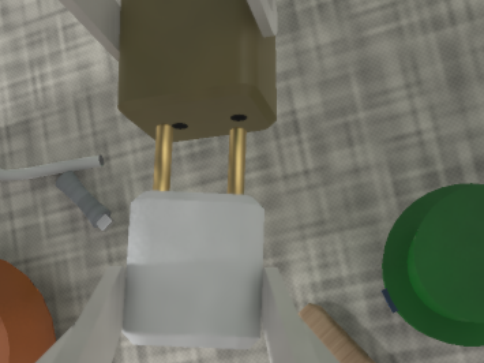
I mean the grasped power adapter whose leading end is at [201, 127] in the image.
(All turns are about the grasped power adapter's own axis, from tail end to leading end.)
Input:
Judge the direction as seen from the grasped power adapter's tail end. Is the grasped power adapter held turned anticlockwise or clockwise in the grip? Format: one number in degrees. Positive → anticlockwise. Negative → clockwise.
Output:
0
